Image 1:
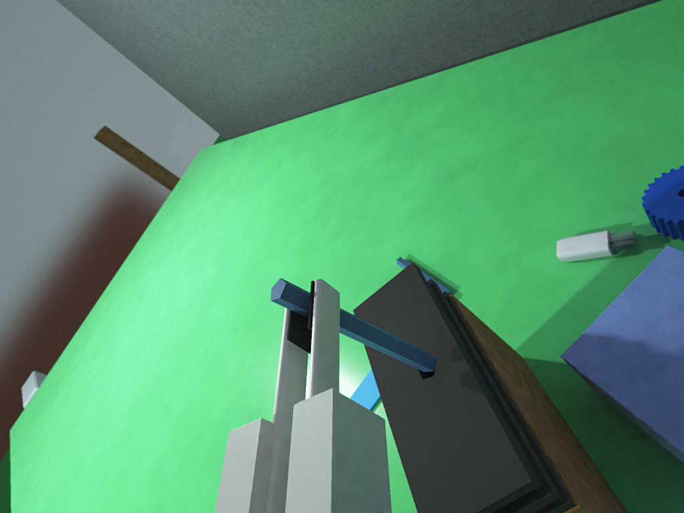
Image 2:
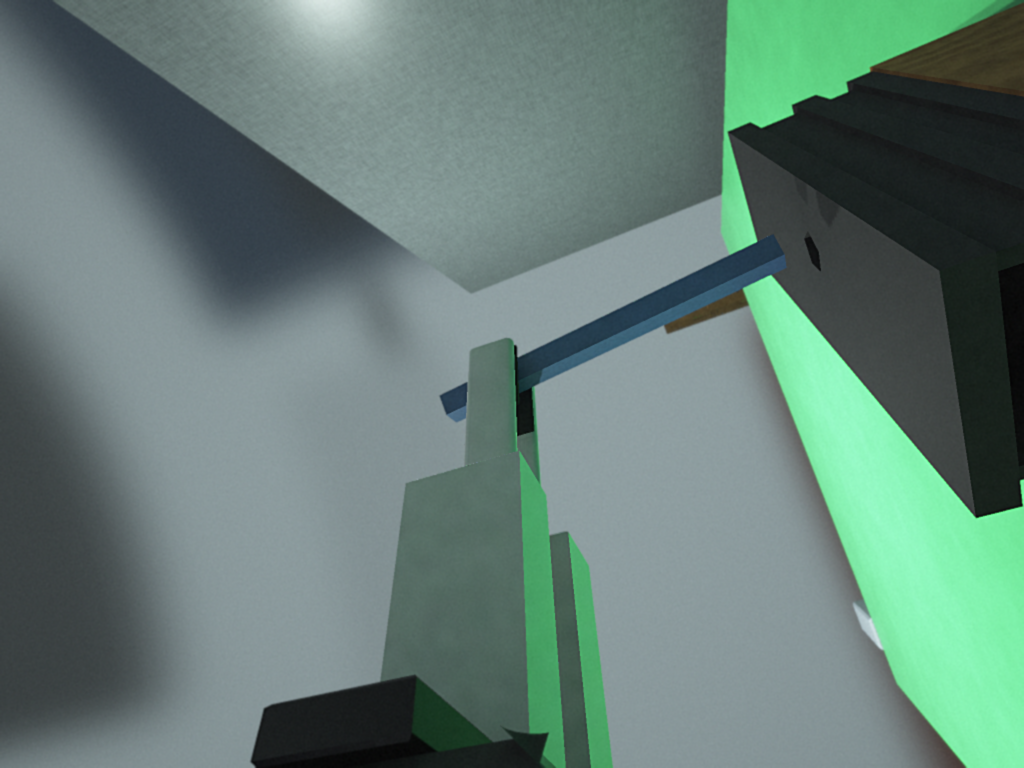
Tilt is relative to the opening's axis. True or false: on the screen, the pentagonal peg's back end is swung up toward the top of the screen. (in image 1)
False
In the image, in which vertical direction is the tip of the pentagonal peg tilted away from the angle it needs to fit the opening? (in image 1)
Up
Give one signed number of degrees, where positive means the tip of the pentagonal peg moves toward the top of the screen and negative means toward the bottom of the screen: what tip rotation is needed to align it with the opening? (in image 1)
-5.7
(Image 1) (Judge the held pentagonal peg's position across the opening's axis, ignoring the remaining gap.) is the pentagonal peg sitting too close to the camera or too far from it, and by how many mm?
too close to the camera, 6 mm
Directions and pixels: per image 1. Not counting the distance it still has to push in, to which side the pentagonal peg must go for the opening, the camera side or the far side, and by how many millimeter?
To the far side, 6 mm.
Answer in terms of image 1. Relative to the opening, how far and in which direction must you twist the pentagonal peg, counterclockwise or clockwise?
Twist it 14.0° counterclockwise.
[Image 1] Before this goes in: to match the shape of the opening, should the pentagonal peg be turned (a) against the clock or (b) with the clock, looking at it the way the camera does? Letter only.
a
